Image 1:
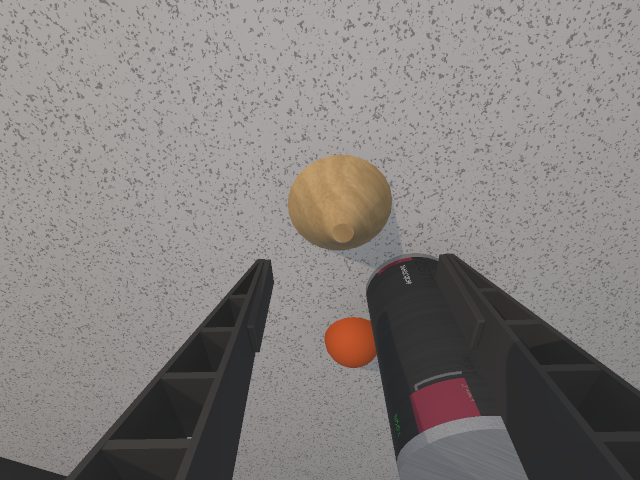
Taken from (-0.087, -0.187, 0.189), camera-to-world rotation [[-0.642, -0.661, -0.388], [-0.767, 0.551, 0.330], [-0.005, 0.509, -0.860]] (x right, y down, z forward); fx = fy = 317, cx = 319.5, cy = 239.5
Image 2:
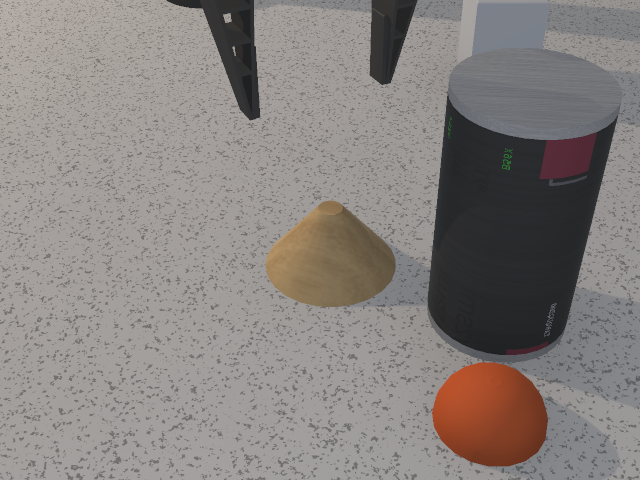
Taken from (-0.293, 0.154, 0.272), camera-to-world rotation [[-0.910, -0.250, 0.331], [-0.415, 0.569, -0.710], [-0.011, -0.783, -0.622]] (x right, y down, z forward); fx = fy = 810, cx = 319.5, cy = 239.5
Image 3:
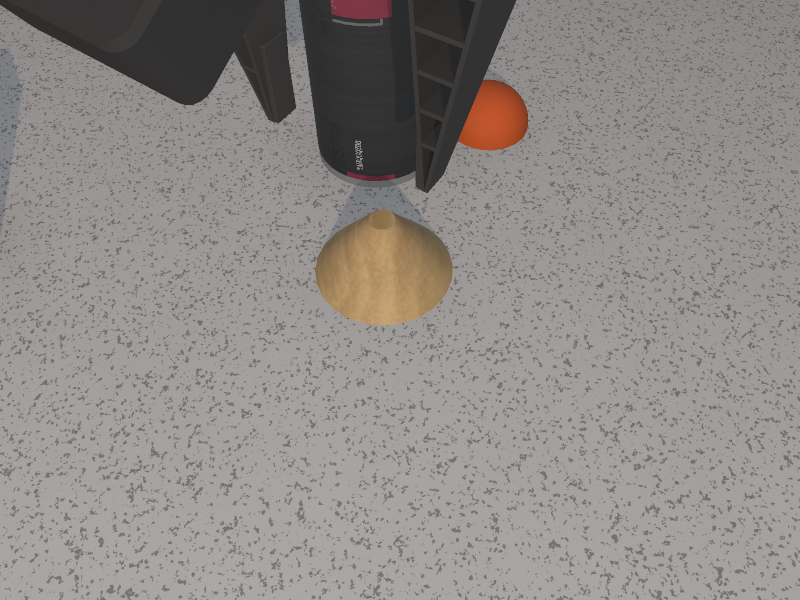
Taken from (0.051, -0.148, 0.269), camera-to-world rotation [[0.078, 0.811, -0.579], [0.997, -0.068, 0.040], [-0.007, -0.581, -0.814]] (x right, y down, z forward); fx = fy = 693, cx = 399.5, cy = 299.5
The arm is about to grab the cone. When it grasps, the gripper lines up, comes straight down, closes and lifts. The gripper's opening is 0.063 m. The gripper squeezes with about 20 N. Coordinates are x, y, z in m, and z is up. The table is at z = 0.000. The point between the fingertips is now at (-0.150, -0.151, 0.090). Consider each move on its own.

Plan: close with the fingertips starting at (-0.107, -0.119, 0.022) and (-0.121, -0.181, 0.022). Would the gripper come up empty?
Yes.

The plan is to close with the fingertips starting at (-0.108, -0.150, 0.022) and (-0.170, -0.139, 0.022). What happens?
A finger hits the cone on the way in.

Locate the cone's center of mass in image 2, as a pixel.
(330, 246)
